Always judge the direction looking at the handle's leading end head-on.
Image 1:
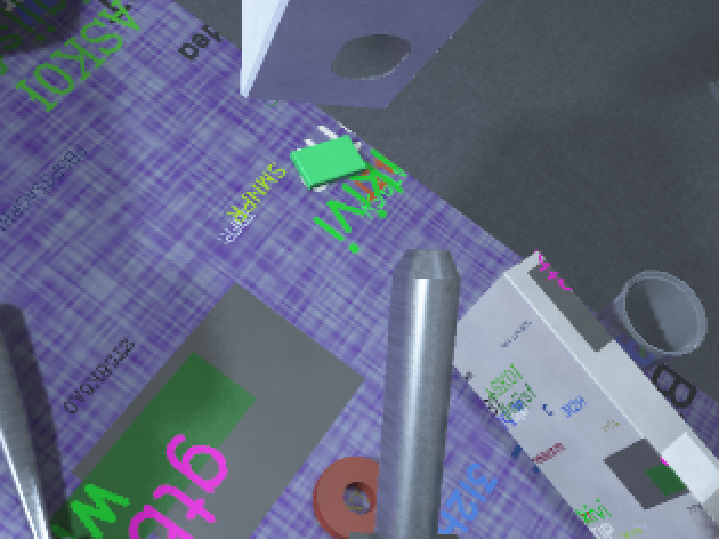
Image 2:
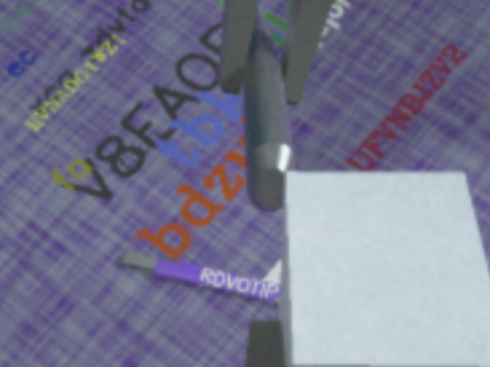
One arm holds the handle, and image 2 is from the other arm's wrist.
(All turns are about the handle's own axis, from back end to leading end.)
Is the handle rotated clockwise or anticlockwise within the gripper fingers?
anticlockwise
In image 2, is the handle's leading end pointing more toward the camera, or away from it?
toward
